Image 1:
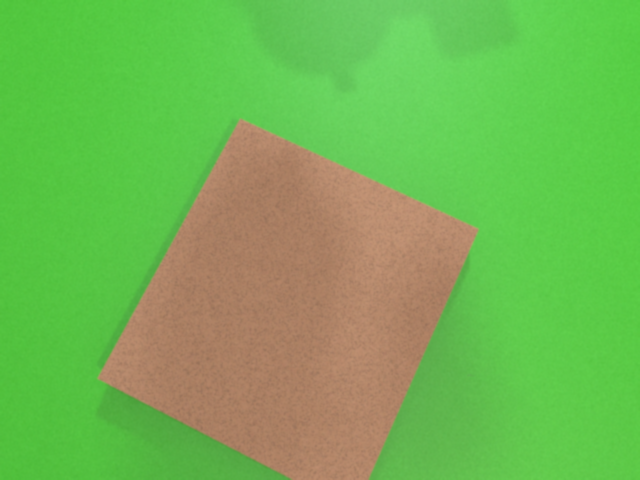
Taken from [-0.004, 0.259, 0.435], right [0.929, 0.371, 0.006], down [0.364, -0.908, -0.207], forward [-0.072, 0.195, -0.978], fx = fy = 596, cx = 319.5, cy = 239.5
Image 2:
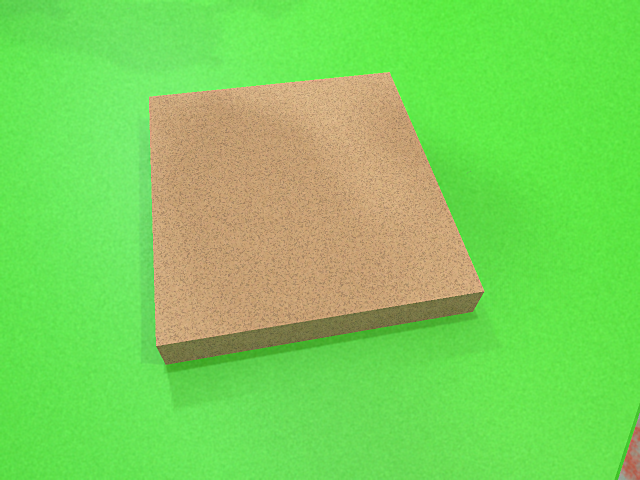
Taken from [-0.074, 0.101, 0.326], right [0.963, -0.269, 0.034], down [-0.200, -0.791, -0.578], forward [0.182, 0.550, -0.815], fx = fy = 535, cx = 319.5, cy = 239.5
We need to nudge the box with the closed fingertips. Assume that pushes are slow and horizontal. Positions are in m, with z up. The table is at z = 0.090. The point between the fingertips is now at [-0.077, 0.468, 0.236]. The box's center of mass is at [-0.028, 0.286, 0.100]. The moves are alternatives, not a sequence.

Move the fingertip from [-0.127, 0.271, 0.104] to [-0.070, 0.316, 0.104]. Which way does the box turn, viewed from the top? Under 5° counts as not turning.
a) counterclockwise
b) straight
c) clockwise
c

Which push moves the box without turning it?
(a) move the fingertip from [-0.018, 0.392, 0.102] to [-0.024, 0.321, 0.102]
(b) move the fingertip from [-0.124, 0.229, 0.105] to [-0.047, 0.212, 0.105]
(a)

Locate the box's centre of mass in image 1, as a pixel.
[294, 303]

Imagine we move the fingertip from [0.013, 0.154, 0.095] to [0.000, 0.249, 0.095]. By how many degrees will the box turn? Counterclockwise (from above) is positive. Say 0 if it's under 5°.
13

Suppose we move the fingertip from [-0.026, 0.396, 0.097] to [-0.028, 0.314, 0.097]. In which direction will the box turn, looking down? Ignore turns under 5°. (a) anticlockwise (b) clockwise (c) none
c

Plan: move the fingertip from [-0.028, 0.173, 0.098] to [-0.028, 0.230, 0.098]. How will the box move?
It slides along with almost no turn.

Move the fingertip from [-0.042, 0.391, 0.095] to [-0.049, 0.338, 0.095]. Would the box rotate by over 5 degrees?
Yes

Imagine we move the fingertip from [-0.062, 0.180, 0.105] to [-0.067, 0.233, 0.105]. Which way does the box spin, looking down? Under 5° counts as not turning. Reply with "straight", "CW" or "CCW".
CW

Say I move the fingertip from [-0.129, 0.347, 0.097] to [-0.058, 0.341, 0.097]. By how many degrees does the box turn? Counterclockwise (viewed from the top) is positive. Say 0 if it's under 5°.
-19

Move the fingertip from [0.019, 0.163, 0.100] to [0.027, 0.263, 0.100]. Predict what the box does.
It slides, and turns counterclockwise by about 25° (seen from above).

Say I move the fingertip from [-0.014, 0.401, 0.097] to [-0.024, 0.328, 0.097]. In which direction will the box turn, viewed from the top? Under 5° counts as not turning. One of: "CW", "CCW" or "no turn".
no turn

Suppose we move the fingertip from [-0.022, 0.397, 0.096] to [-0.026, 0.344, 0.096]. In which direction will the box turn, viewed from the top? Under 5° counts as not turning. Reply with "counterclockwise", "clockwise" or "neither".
neither

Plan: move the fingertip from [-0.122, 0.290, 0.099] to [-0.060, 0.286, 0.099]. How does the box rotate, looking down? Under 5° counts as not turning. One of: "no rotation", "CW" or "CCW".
no rotation

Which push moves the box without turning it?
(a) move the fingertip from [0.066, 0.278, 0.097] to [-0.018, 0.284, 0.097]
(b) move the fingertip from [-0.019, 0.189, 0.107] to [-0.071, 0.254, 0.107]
(a)
